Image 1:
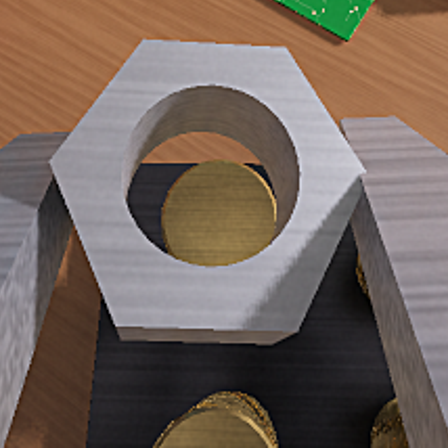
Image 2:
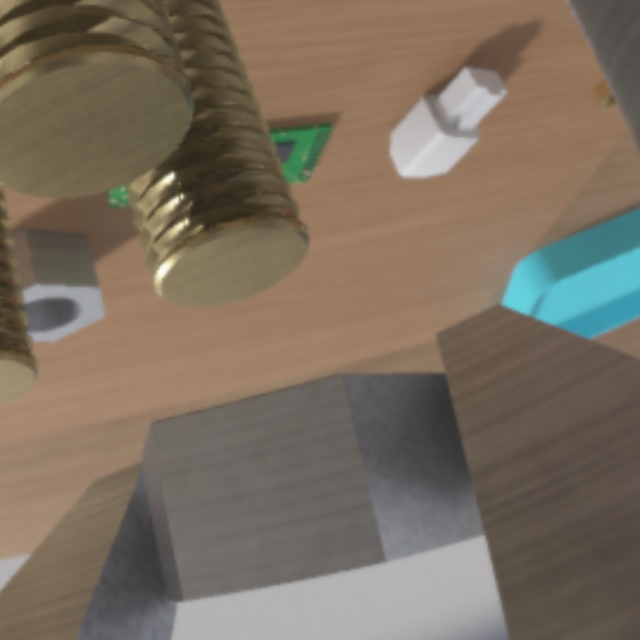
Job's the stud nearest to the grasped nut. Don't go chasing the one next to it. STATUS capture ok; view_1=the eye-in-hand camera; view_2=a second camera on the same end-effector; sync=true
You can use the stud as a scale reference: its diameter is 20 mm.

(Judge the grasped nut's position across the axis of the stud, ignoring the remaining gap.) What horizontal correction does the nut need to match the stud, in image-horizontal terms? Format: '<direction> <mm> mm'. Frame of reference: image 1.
right 1.4 mm
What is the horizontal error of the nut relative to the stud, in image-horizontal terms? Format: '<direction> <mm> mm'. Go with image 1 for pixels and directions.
left 1.4 mm
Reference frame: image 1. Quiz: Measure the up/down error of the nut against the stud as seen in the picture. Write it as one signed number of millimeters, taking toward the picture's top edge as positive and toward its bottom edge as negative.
-2.0 mm
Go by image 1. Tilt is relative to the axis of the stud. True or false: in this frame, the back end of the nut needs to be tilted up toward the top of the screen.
False
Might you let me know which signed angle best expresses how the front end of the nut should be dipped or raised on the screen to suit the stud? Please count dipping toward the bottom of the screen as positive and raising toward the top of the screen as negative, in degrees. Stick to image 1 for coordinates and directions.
-2.4°
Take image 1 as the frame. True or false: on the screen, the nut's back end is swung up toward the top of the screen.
True
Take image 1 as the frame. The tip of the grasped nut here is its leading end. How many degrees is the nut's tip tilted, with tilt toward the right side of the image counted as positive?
-8.0°
